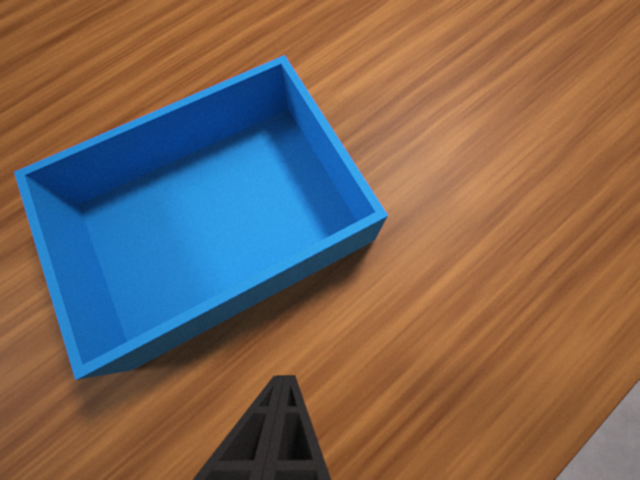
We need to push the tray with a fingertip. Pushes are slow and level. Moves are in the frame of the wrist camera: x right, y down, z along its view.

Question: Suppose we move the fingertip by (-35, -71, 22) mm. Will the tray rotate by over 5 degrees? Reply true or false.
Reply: false
